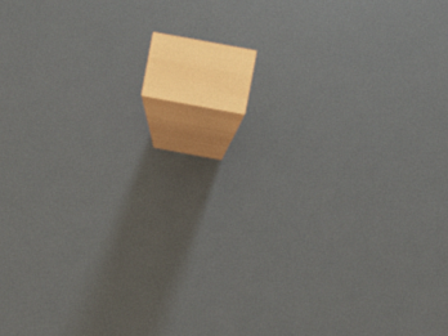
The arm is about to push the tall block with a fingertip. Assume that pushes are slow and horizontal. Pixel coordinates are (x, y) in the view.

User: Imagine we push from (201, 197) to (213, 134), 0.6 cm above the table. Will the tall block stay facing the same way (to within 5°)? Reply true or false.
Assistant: false
